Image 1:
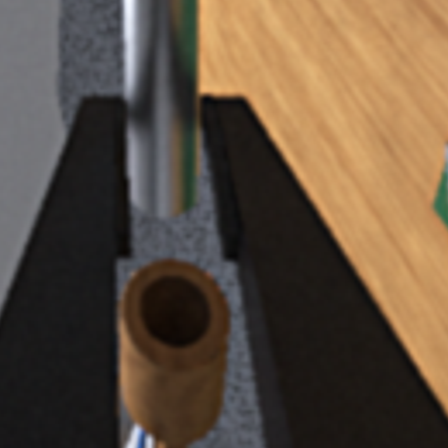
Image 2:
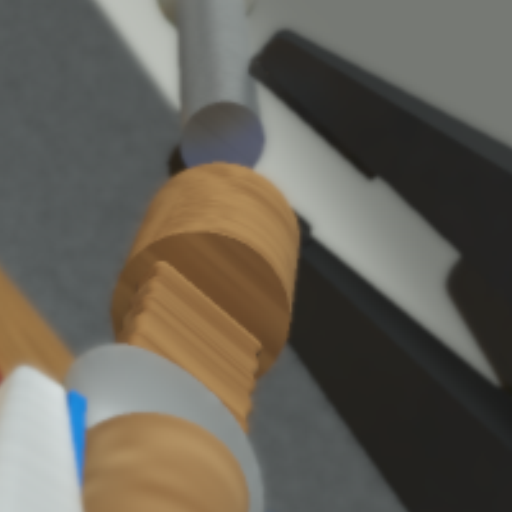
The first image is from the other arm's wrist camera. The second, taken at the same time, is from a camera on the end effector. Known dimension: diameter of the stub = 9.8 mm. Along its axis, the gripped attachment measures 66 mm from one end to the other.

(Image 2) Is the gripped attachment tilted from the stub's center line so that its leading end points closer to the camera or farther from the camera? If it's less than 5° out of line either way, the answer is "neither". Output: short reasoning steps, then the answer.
Leading end at (219, 240)
30 mm back along its center line: (185, 370)
If it were straight, that would be at (233, 411)
The difference has a component of 41.7 px closer to the camera
At about 9.9 px/mm, that's 41.7 / 9.9 = 4.2 mm
Its back end leans asin(4.2 / 30) = 8° that way, so its leading end points farther from the camera
Final answer: Farther
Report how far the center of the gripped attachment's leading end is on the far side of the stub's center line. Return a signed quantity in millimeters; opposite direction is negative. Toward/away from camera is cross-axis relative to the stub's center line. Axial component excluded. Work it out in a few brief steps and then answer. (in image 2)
Image 2: leading end at (219, 240), stub at (222, 143)
Image 1: leading end at (175, 309), stub at (163, 190)
Let g be the gap along the axis, d the offset away from image 2's camera, and s the offset to the right in image 2
s ≈ -1.3 mm
In image 2 it looks 9.4 mm out along the axis: 0.41 g + 0.91 d + 0.01 s = 9.4
In image 1 it looks 15.7 mm out along the axis: 0.75 g + 0.44 d + 0.48 s = 15.7
Solving: g = 21.3 mm, d = 0.7 mm
Final answer: 0.7
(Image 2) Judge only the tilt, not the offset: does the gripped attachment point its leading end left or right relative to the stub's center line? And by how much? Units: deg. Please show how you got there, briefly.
Leading end at (219, 240)
30 mm back along its center line: (185, 370)
If it were straight, that would be at (233, 411)
The difference has a component of 44.0 px left
At about 12.05 px/mm, that's 44.0 / 12.05 = 3.7 mm
Its back end leans asin(3.7 / 30) = 7° that way, so its leading end points right
Final answer: Right, 7°
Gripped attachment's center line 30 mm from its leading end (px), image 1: (171, 422)
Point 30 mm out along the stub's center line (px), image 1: (164, 358)
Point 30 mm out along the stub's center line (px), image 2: (235, 274)
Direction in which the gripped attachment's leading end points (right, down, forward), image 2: [0.19, -0.55, 0.81]
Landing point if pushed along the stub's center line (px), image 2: (212, 151)
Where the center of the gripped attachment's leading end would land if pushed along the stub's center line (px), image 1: (174, 189)
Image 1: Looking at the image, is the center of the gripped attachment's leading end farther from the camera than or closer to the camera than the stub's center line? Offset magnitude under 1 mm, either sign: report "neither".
neither
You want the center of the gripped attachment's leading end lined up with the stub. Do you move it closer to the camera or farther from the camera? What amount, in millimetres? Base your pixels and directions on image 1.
Closer, 0.4 mm
